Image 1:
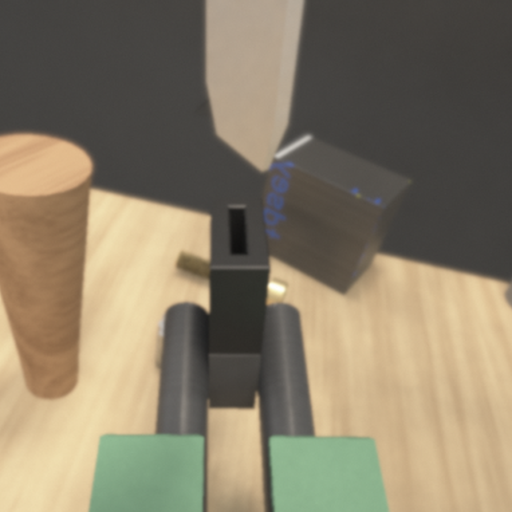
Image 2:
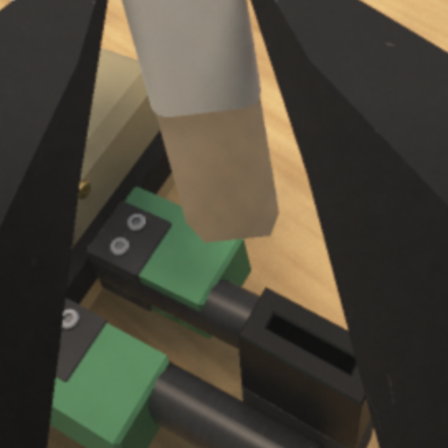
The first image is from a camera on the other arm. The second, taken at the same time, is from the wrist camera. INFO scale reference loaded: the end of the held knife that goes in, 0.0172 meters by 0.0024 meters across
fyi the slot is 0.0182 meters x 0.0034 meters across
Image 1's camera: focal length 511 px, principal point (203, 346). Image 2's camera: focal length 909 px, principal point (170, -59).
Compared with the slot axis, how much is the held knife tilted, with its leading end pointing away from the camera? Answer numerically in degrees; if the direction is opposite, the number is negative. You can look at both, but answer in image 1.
+6

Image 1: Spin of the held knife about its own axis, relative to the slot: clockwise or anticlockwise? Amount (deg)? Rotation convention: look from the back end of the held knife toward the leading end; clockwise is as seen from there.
33° anticlockwise

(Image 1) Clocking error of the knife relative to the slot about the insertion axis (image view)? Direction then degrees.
CCW 33 deg

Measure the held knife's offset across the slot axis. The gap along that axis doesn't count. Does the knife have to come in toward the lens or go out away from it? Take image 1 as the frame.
out

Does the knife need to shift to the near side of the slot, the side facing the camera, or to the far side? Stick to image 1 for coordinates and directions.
far
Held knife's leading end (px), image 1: (241, 151)
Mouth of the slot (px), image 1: (238, 228)
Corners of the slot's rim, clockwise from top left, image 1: (229, 206), (244, 206), (248, 254), (231, 253)
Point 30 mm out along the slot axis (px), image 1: (245, 79)
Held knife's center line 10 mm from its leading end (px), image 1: (245, 86)
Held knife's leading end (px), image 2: (237, 236)
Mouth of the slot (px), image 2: (311, 342)
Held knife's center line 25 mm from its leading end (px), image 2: (219, 155)
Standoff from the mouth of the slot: 25.0 mm
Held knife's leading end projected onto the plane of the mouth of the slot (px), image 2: (241, 298)
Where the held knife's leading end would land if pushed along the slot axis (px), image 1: (235, 276)

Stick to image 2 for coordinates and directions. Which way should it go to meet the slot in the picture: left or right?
Right
